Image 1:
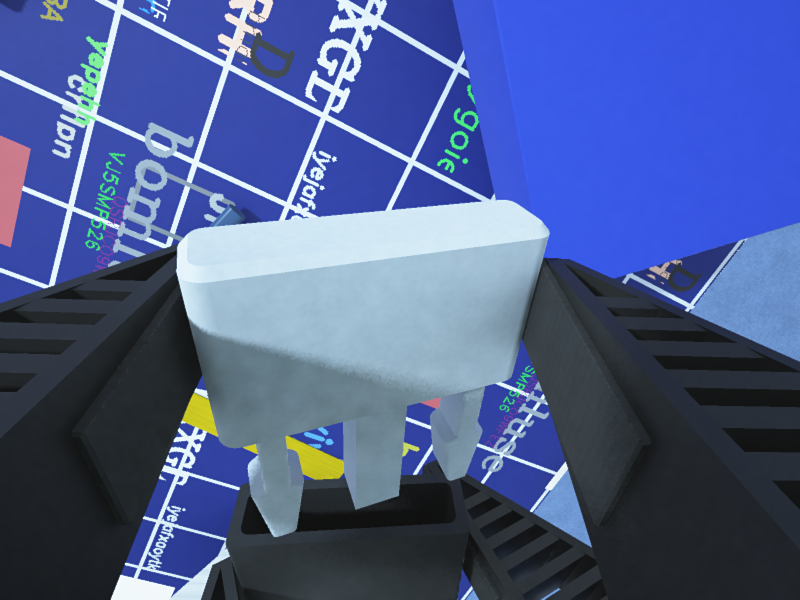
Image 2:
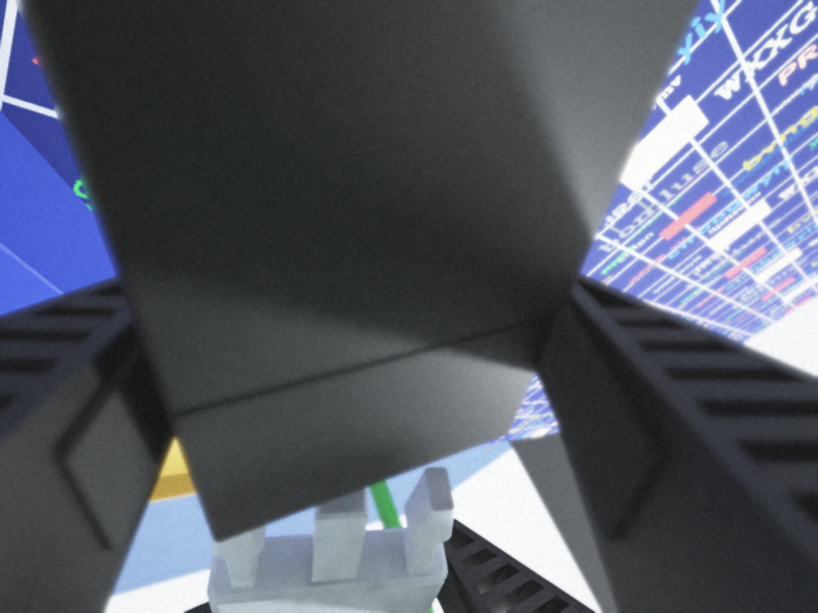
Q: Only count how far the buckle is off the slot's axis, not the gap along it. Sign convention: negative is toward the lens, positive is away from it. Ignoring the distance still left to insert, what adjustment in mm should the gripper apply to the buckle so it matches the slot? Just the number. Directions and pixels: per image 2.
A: 2.7

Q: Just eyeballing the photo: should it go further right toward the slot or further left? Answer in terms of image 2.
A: It should go further right.

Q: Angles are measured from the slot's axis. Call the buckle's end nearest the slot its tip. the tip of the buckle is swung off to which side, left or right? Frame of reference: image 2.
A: right
